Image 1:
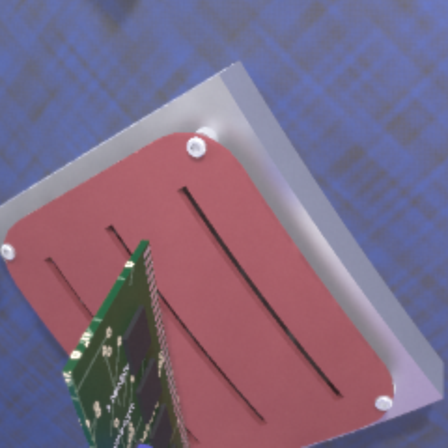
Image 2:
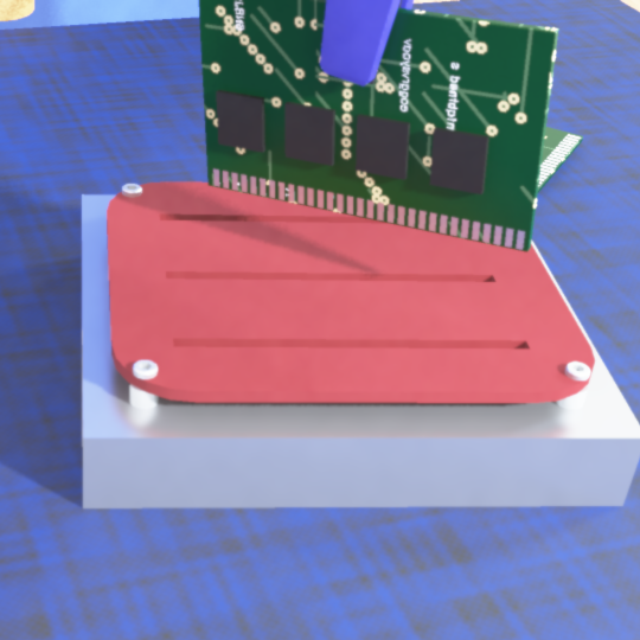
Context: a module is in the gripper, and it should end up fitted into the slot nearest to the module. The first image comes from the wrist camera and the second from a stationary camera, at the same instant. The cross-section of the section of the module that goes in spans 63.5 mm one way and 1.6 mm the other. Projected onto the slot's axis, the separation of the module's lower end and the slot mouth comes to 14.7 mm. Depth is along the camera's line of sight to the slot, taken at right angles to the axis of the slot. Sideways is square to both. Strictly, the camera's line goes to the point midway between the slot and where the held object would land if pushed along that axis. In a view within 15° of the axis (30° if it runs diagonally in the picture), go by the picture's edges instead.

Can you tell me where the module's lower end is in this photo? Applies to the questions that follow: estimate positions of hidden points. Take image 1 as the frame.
[166, 356]
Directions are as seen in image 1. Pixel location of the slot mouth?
[187, 334]
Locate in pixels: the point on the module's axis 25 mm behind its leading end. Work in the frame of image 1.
[133, 437]
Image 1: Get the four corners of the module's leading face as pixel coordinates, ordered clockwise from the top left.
[142, 243], [150, 244], [189, 442], [183, 441]
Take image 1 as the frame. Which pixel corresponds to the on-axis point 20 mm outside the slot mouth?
[158, 383]
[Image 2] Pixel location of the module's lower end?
[360, 215]
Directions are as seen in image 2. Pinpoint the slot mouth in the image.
[332, 276]
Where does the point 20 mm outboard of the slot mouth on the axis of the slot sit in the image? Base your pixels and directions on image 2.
[345, 182]
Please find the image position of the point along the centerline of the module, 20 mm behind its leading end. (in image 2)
[363, 114]
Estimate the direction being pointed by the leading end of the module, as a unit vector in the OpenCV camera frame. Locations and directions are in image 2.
[0.06, 0.78, 0.62]
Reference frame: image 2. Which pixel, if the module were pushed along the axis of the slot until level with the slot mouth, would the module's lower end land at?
[350, 284]
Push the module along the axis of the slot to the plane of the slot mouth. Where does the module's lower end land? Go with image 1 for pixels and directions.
[187, 321]
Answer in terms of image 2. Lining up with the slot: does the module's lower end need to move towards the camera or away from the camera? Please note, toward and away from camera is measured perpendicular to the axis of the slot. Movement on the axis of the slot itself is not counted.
Away
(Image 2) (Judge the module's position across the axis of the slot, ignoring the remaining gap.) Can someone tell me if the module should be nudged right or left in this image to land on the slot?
It should be nudged left.
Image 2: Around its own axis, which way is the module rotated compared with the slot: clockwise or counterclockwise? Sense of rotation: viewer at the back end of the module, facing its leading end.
Clockwise
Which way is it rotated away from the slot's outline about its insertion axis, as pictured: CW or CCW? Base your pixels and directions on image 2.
CW
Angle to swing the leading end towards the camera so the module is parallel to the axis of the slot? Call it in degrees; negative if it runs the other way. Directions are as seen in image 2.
+2.1
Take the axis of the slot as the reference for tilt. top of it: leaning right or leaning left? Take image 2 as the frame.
left
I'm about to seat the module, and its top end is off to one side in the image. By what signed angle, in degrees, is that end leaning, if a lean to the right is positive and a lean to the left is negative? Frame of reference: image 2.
-6.1°
